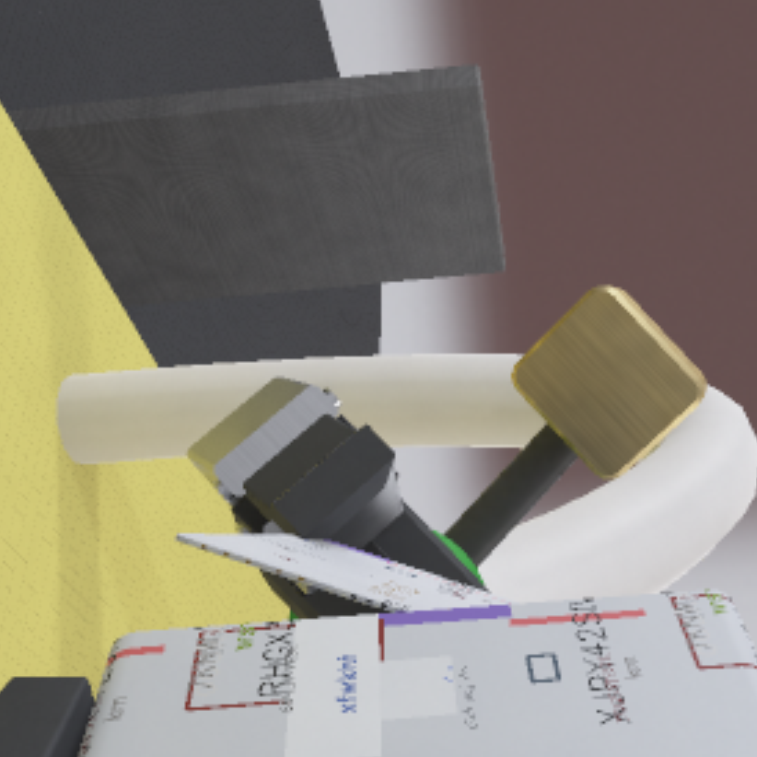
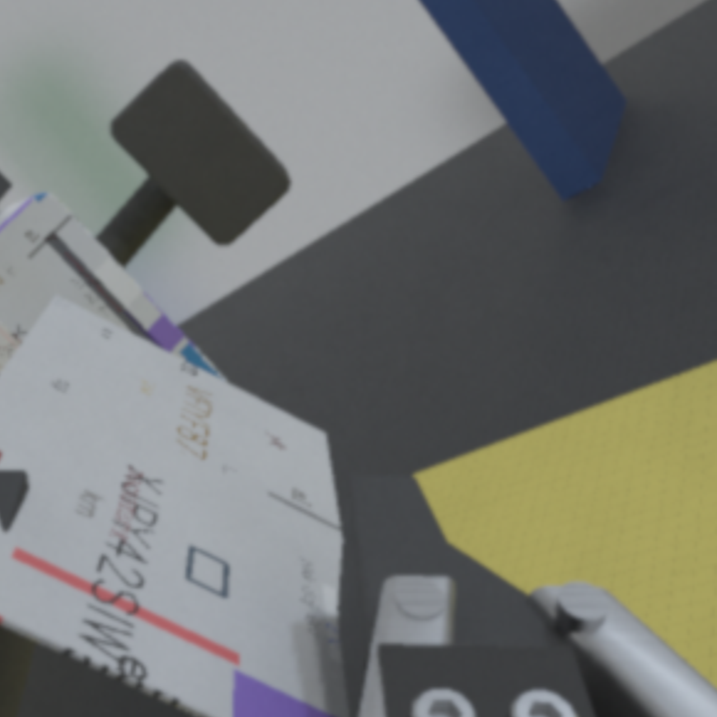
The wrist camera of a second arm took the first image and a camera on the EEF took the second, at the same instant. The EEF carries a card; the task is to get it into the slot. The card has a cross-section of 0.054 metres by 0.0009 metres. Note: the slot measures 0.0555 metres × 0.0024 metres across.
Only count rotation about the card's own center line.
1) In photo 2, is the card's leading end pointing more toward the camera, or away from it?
away

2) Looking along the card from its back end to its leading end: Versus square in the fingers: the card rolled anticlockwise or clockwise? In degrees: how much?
clockwise, 28 degrees

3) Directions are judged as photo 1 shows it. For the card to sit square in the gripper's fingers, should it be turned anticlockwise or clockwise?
clockwise

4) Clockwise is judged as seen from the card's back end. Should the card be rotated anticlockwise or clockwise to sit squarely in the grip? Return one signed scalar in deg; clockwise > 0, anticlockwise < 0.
-28
